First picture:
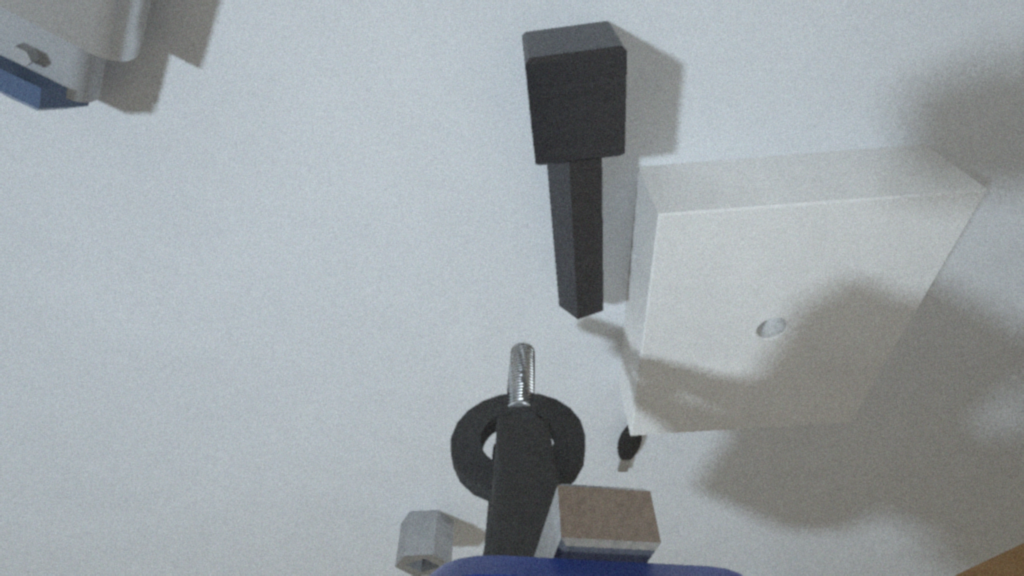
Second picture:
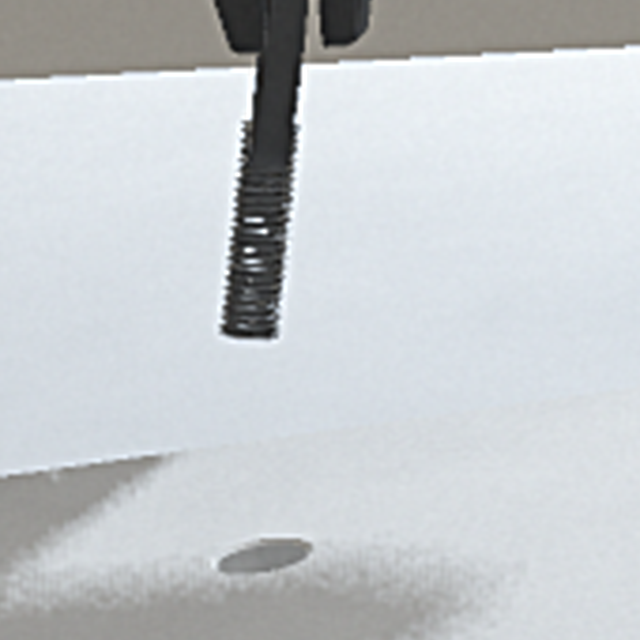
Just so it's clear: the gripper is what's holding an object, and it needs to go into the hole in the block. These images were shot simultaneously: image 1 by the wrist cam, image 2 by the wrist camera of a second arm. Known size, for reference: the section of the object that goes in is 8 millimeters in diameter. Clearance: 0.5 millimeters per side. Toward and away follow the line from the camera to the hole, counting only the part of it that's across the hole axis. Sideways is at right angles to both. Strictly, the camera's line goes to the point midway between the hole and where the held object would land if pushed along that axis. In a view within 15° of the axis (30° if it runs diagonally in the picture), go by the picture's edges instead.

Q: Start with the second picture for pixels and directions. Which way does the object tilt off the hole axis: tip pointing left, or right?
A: Left
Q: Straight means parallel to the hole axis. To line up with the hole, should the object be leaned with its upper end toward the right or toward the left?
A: Its upper end should be leaned toward the left.
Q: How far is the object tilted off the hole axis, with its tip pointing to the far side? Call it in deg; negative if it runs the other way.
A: -3
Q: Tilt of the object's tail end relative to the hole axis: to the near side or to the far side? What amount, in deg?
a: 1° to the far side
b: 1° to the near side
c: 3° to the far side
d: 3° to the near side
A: c
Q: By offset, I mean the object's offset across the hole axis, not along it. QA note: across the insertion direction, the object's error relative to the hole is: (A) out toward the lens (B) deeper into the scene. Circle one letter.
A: B
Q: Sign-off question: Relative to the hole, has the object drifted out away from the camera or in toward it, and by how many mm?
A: Out away from the camera, 79 mm
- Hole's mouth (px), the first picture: (772, 329)
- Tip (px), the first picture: (522, 351)
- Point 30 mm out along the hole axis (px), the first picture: (815, 407)
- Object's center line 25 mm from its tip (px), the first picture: (520, 405)
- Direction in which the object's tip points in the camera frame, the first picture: [0.05, -0.49, 0.87]
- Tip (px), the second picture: (249, 335)
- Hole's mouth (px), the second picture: (261, 555)
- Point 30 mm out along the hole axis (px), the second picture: (230, 257)
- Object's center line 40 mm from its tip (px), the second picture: (281, 29)
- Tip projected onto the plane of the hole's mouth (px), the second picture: (251, 355)
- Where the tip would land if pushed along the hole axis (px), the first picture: (522, 345)
